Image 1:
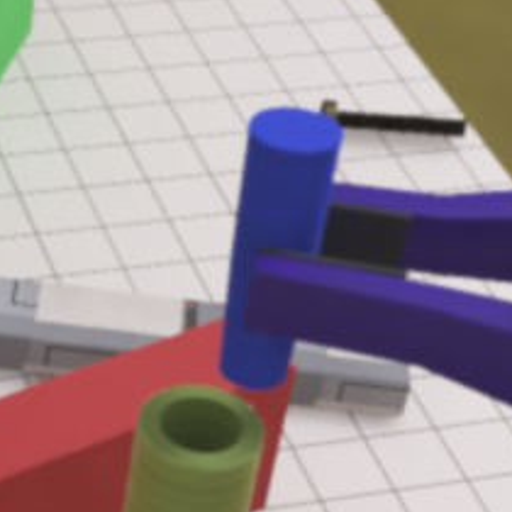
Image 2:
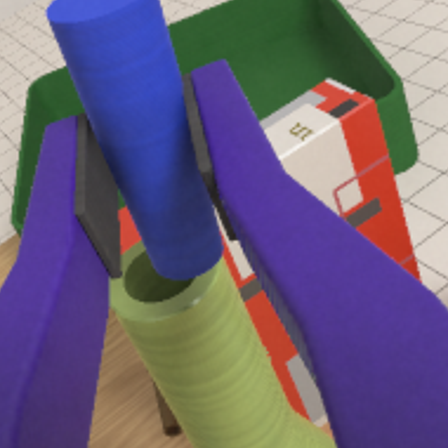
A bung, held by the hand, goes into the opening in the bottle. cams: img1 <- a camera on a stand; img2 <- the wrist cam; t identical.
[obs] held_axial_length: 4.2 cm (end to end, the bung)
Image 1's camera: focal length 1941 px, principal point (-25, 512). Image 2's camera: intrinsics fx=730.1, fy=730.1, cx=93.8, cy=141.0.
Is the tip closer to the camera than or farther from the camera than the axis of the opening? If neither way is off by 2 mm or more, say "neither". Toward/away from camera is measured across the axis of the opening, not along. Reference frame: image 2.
Closer
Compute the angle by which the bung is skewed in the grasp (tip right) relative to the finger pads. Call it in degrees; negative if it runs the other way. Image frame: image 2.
-5
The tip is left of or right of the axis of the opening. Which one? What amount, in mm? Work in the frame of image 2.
4.8 mm right
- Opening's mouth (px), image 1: (201, 424)
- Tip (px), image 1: (252, 370)
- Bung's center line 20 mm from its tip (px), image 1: (272, 260)
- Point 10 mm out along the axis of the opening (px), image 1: (210, 376)
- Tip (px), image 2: (187, 253)
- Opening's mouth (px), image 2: (161, 271)
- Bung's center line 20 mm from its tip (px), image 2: (149, 143)
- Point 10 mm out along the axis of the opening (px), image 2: (138, 226)
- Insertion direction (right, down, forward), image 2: [0.40, 0.77, 0.49]
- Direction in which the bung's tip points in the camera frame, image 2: [0.32, 0.81, 0.50]
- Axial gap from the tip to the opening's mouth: 7.4 mm
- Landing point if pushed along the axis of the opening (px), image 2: (203, 287)
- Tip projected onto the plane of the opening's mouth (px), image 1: (245, 405)
